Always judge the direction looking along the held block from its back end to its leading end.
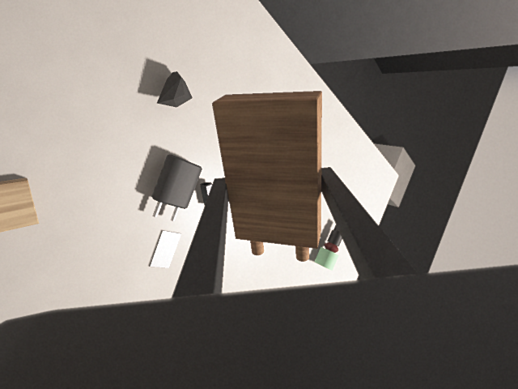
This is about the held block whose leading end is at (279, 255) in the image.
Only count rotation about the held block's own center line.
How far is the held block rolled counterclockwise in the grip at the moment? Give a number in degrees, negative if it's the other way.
-19.7
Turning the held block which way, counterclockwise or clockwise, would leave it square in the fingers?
Counterclockwise
